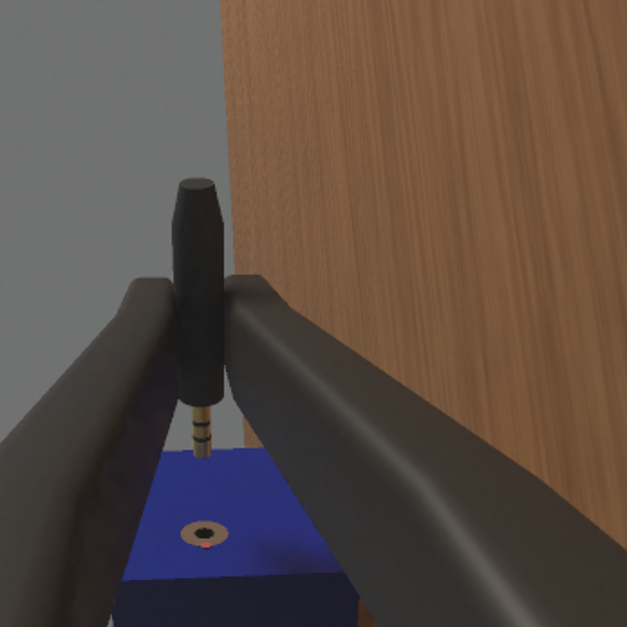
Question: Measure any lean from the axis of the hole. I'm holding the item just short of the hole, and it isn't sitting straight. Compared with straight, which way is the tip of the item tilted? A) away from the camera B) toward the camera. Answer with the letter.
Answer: A

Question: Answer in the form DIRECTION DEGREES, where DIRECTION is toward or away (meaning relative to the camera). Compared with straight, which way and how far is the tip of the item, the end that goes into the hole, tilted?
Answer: away 11

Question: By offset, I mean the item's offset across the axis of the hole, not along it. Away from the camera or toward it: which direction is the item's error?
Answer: Away from the camera.
